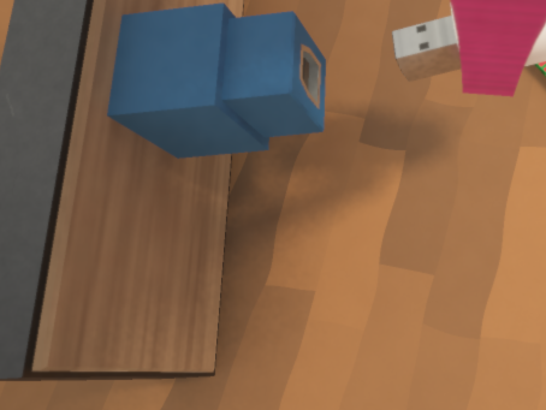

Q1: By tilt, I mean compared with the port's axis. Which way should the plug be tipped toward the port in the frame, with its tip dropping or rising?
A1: rising
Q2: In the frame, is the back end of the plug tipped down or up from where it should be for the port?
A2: up
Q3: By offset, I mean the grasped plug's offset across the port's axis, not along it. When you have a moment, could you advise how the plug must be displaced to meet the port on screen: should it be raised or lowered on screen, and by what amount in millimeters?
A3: Lowered, 1.9 mm
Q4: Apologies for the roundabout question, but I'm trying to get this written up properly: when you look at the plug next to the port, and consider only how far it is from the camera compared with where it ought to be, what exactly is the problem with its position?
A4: It's too close to the camera
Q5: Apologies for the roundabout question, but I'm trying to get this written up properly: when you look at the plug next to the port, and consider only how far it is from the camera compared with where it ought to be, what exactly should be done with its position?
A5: Move it farther from the camera
